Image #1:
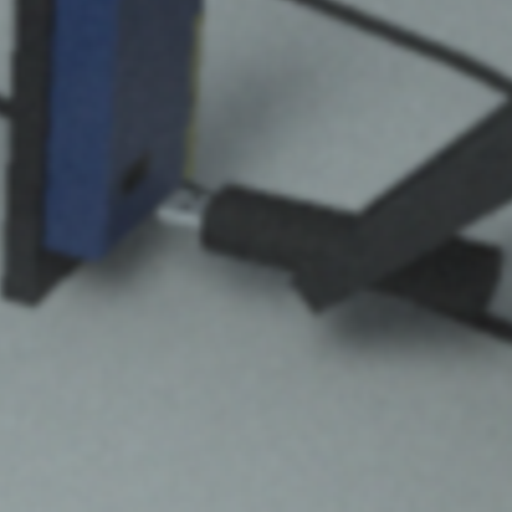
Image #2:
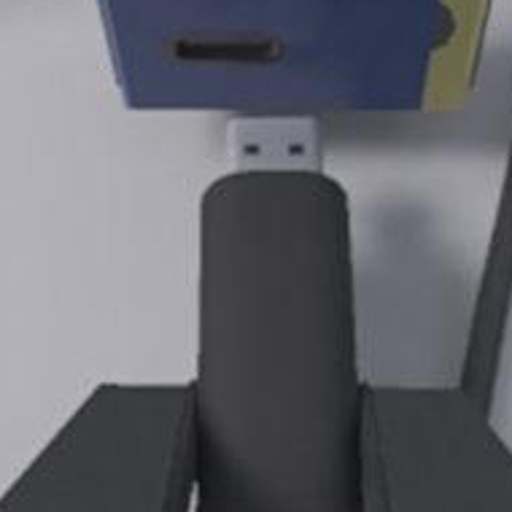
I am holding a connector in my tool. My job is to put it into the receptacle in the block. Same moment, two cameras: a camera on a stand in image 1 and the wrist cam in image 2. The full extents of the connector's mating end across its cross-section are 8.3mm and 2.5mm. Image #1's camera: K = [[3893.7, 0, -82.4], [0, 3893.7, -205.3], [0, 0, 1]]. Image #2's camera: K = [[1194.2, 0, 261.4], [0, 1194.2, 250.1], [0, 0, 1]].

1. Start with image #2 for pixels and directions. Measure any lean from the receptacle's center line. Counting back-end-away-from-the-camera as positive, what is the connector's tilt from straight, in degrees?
-2 degrees

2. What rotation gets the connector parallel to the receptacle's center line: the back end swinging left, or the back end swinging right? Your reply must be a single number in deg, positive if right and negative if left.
-2

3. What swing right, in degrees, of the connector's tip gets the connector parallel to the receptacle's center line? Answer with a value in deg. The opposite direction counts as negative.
+2

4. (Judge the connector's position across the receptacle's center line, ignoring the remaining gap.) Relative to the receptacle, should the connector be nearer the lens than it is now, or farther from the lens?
Nearer

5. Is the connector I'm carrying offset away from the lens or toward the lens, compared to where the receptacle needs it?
It's offset away from the lens.

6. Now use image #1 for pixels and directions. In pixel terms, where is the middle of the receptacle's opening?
(135, 173)

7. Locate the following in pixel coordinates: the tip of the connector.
(169, 205)

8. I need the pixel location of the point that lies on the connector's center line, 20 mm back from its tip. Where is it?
(301, 236)

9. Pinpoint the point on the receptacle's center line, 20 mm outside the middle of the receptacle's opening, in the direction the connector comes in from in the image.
(267, 209)

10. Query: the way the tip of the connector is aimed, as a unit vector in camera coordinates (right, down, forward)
[-0.89, -0.17, 0.43]

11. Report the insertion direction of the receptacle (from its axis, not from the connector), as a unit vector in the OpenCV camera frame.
[-0.87, -0.21, 0.44]

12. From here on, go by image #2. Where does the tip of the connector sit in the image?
(273, 124)

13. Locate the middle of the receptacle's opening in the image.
(223, 49)

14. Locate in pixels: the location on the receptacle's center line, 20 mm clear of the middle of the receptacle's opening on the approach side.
(215, 268)

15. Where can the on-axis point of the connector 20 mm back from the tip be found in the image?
(276, 339)

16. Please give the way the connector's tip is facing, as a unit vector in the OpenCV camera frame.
[-0.01, -0.88, 0.47]

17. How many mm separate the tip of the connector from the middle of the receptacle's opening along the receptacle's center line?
3.6 mm

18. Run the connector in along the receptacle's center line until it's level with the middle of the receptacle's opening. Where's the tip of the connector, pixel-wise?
(273, 89)

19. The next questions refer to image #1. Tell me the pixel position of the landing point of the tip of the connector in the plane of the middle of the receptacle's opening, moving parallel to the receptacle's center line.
(146, 198)
